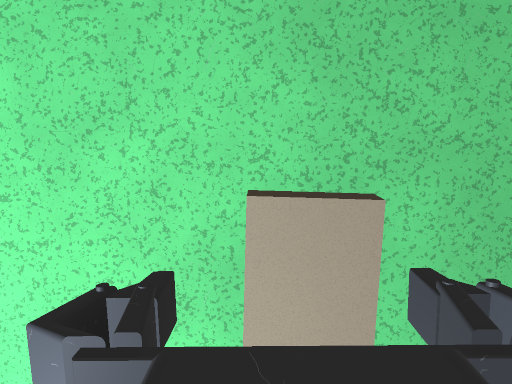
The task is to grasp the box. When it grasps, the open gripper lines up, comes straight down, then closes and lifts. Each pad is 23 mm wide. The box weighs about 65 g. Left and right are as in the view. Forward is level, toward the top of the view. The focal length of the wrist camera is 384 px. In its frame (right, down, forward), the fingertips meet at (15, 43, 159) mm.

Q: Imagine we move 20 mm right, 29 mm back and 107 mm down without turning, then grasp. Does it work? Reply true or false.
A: true

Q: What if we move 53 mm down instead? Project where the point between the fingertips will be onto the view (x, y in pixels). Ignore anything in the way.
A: (284, 255)

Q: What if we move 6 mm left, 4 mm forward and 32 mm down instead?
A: (274, 261)

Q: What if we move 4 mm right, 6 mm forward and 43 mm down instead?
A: (293, 249)

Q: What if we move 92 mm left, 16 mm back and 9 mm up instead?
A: (61, 340)

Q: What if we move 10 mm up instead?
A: (292, 306)

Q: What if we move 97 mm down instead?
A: (280, 234)

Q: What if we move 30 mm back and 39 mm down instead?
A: (284, 318)

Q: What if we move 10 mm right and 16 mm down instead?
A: (310, 281)
